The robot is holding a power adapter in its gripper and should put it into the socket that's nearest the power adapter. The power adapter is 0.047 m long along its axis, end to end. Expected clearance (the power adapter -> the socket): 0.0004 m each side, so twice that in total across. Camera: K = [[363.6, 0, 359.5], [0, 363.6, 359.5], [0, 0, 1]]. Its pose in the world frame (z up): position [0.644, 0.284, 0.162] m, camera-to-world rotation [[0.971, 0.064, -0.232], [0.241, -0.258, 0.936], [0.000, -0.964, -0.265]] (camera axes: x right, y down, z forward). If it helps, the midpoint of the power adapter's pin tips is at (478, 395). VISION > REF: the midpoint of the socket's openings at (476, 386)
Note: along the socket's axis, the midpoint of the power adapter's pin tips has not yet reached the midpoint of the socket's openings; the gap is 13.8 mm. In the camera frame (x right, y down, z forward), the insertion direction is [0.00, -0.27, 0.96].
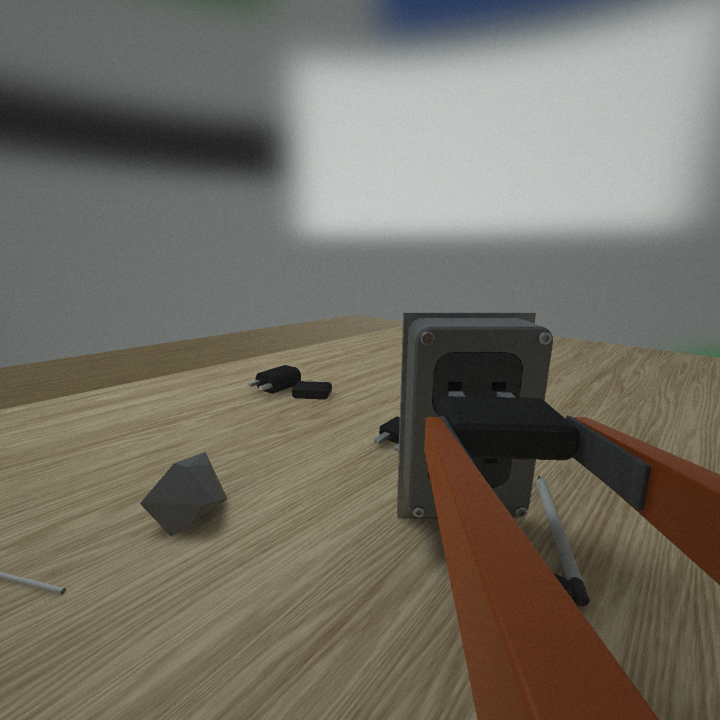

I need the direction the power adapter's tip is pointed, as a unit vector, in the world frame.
[-0.19, 0.98, 0.00]
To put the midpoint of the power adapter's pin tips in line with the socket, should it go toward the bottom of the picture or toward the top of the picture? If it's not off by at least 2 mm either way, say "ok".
ok
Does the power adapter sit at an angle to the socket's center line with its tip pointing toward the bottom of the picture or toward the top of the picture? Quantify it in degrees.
0°
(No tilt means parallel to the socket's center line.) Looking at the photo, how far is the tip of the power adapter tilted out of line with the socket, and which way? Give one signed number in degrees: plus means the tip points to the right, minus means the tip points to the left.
3°
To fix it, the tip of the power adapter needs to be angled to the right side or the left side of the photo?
It needs to be angled to the left side.
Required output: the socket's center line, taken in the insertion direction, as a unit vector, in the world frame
[-0.24, 0.97, 0.00]
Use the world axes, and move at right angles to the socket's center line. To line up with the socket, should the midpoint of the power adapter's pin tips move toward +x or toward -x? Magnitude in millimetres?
3.3 mm +x
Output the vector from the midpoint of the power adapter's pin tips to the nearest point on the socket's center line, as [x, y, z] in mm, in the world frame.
[3.3, 0.8, -0.4]
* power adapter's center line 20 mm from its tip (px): (491, 412)
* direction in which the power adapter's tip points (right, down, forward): [0.05, -0.26, 0.96]
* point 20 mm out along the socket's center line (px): (490, 401)
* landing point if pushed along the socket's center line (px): (470, 385)
